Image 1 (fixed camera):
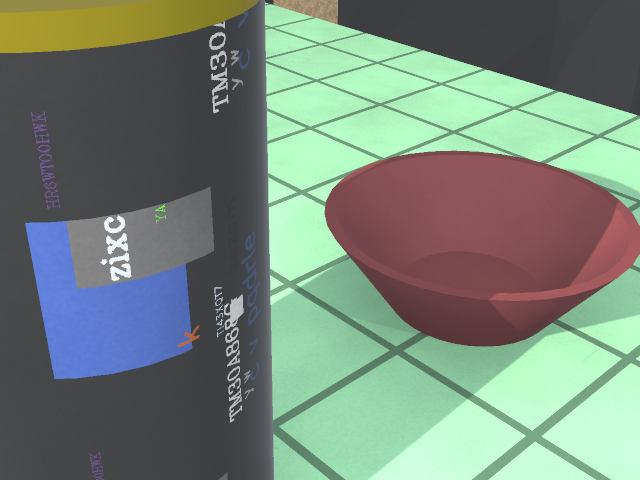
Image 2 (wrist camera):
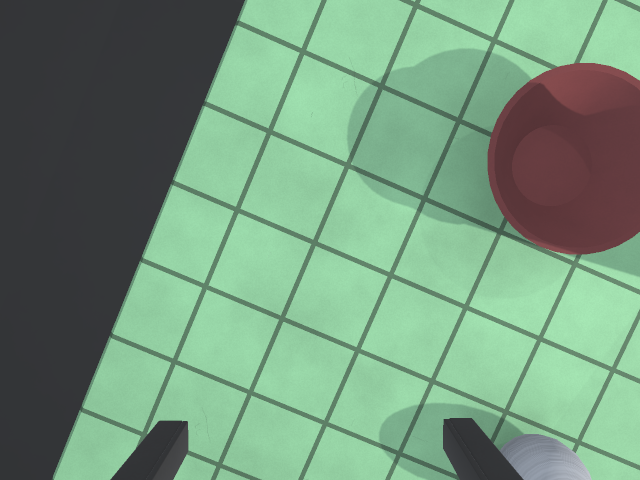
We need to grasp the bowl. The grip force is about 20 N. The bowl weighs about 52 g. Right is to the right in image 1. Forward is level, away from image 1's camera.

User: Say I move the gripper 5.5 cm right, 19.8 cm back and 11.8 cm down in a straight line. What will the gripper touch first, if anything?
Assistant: The bowl
